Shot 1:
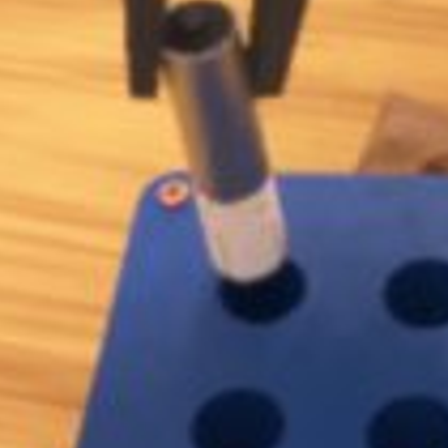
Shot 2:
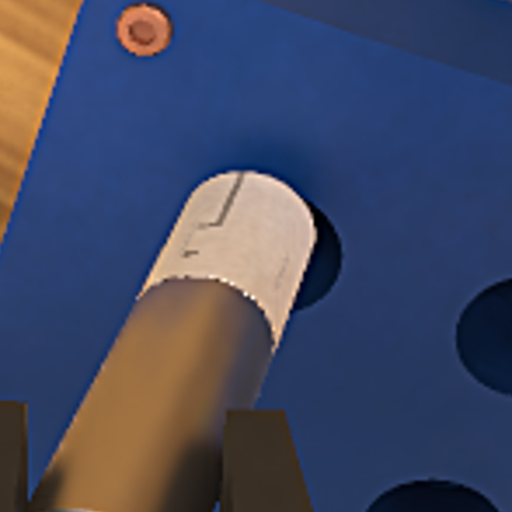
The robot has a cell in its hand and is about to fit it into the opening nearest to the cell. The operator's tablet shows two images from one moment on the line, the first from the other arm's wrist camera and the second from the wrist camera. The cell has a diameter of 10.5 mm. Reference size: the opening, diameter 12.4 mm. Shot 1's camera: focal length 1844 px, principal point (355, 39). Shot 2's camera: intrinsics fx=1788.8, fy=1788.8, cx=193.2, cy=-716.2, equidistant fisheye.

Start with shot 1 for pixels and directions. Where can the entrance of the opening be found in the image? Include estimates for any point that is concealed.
(262, 288)

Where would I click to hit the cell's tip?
(249, 250)

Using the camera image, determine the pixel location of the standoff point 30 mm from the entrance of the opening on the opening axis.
(234, 138)

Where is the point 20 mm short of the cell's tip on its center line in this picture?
(226, 155)

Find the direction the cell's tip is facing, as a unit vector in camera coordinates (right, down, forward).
[0.11, 0.70, 0.71]

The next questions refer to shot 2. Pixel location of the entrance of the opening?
(266, 252)

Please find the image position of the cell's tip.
(249, 225)

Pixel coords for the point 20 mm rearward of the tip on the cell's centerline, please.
(188, 363)

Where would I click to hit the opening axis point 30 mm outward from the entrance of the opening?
(186, 461)

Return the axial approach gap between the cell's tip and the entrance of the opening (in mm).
3.4 mm

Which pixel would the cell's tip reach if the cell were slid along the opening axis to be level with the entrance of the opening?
(257, 206)

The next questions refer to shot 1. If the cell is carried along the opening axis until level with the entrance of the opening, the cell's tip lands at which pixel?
(252, 265)

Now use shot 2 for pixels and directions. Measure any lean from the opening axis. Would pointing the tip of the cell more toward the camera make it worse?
Yes

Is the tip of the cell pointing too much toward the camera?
Yes

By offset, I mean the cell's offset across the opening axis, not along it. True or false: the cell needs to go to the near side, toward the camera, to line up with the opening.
False

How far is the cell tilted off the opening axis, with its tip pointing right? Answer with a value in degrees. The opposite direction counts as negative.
1
